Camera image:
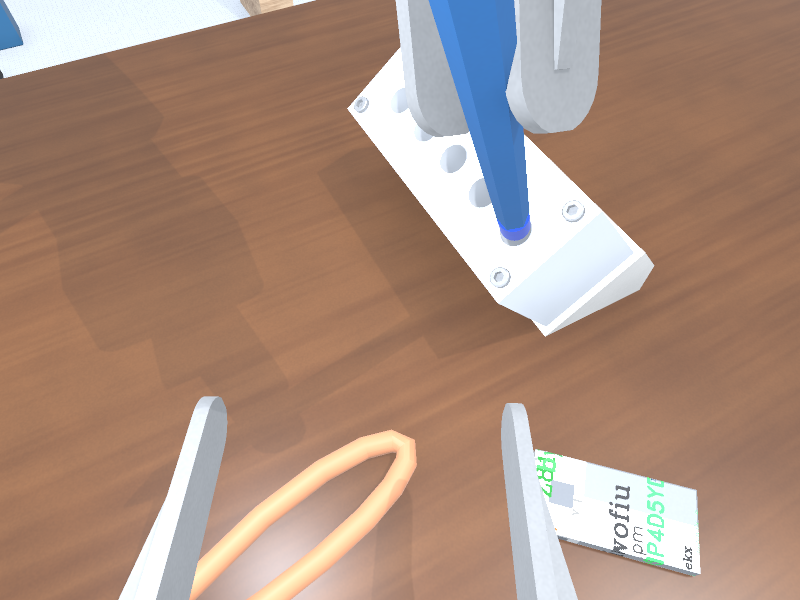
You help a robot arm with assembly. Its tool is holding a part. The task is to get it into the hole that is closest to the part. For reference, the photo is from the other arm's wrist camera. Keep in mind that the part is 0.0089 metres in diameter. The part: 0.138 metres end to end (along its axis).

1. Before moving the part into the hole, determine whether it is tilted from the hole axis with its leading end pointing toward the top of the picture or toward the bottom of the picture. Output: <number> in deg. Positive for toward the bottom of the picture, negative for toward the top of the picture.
-8
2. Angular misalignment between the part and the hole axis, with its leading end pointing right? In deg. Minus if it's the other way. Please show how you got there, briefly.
Leading end at [515, 226]
50 mm back along its center line: [504, 171]
If it were straight, that would be at [429, 157]
The difference has a component of 70.5 px right
At about 4.35 px/mm, that's 70.5 / 4.35 = 16.2 mm
Its back end leans asin(16.2 / 50) = 19° that way, so its leading end points left
Answer: -19
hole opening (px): [514, 229]
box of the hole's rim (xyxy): [499, 213, 531, 245]
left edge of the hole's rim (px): [499, 232]
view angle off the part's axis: 13°
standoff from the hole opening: 3.9 mm
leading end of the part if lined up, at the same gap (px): [509, 225]
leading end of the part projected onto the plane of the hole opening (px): [519, 230]
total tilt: 21°
